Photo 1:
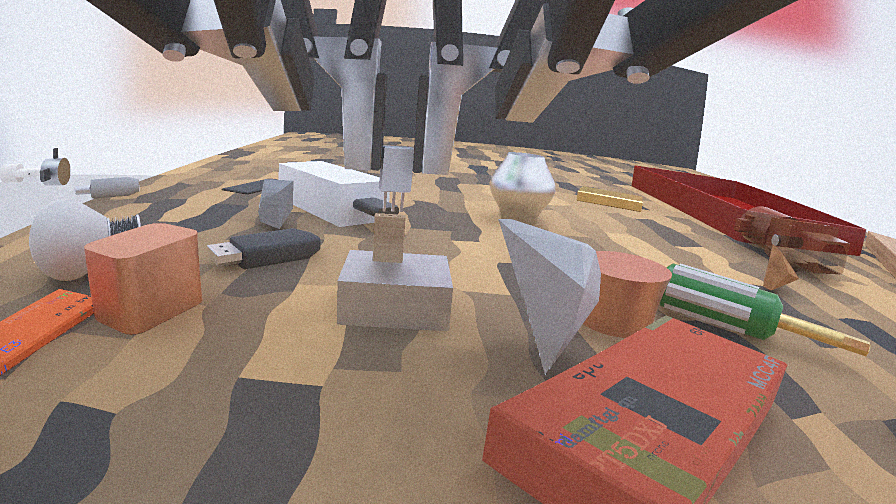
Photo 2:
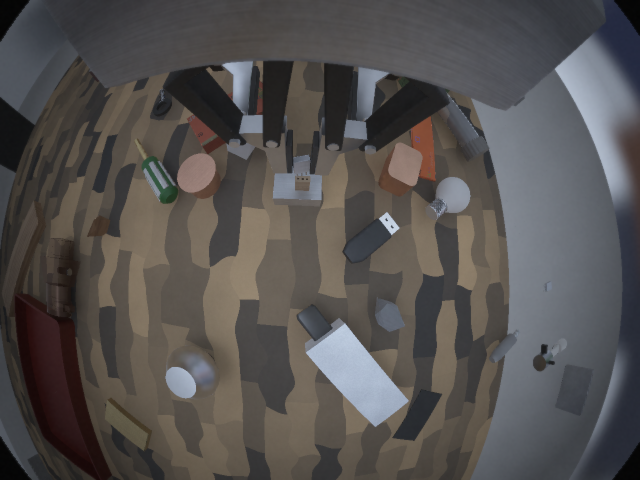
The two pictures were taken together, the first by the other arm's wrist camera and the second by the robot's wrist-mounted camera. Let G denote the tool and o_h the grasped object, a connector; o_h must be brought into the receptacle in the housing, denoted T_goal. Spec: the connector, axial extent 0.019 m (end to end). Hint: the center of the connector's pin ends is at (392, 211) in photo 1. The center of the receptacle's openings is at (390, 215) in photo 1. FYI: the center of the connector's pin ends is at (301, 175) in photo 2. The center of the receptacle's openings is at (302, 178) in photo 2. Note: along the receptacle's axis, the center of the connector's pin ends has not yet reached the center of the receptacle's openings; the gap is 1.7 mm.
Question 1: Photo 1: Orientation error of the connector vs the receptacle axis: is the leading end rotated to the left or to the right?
Left
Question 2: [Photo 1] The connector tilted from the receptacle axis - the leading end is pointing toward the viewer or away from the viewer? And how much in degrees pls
Away, 1°
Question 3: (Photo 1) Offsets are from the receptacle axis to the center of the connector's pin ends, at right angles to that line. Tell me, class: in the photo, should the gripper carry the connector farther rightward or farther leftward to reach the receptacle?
It should carry it farther leftward.
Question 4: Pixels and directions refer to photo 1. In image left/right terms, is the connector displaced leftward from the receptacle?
No
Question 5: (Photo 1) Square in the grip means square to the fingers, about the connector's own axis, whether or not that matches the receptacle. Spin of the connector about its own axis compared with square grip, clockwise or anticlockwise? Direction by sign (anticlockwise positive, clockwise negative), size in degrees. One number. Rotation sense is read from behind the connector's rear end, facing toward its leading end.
15
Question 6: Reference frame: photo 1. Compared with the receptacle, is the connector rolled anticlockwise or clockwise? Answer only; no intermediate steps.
Anticlockwise
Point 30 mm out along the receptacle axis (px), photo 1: (397, 112)
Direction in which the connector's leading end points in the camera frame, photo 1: [-0.11, 0.94, 0.31]
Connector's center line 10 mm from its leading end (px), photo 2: (301, 166)
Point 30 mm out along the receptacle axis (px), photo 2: (304, 152)
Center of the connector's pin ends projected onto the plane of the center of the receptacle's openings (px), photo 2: (301, 176)
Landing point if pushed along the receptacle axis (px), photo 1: (392, 216)
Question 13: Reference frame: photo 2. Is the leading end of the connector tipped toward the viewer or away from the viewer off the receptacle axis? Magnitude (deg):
Toward, 1°
